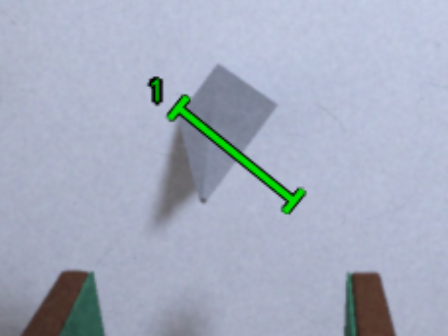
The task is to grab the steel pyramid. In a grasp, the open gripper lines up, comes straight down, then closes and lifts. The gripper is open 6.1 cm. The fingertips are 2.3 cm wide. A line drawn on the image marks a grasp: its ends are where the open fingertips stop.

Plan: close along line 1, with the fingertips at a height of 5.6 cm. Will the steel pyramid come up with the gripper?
Yes
